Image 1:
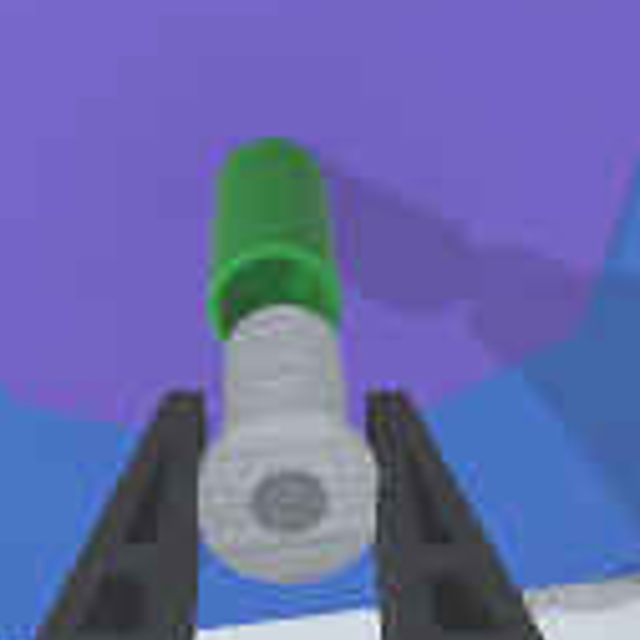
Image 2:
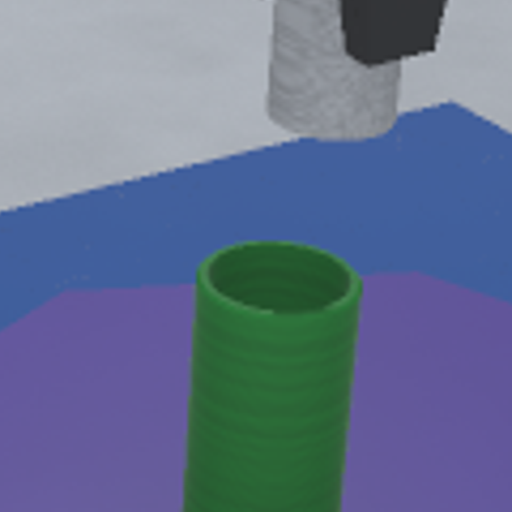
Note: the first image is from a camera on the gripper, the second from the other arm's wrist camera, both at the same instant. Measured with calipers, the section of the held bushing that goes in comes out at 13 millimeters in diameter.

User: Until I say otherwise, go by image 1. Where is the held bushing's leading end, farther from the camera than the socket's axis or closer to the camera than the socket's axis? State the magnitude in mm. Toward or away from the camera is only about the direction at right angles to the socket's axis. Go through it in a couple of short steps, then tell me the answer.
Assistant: Image 1: tip at (282, 357), socket at (275, 309)
Image 2: tip at (331, 113), socket at (279, 276)
Let g be the gap along the axis, d the offset away from image 1's camera, and s the offset to the right in image 1
s ≈ 0.6 mm
In image 1 it looks 5.1 mm out along the axis: 0.5 g + 0.87 d = 5.1
In image 2 it looks 16.6 mm out along the axis: 0.89 g - 0.26 d - 0.39 s = 16.6
Solving: g = 17.7 mm, d = -4.3 mm
Answer: closer, 4.3 mm

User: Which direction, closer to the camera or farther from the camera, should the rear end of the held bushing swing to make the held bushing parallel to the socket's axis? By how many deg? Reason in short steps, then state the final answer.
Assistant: If it were straight, the held bushing would be seen about 32° from end-on
It's seen about 32° from end-on
Its rear end leans 32 - 32 = 0°
Answer: 0°
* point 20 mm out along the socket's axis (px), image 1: (279, 403)
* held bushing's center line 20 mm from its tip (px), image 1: (288, 474)
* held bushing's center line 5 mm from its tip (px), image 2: (335, 67)
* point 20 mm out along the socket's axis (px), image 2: (293, 96)
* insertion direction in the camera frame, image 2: [-0.06, 0.89, 0.46]
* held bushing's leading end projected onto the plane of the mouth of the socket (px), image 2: (317, 271)
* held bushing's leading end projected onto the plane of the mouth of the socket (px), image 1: (279, 279)
